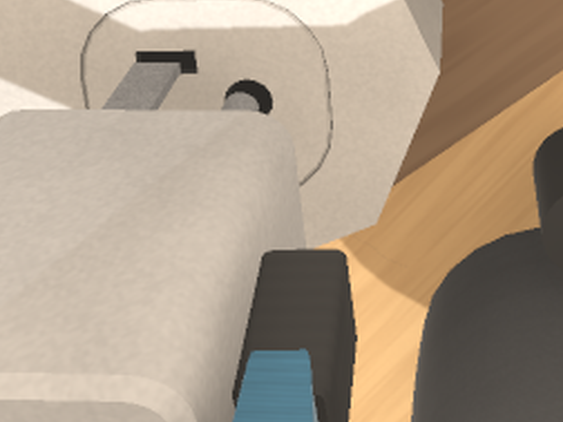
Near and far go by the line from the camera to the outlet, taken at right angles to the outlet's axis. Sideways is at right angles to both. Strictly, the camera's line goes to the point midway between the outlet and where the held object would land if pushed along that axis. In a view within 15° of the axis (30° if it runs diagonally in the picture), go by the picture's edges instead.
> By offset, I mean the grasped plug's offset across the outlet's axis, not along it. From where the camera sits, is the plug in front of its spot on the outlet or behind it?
in front

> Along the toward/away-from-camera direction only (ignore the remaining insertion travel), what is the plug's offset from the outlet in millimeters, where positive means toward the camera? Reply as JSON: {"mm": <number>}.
{"mm": 0.7}

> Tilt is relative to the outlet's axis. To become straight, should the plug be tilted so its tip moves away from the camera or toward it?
It should be tilted so its tip moves away from the camera.

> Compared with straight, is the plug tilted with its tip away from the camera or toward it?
It's tilted with its tip toward the camera.
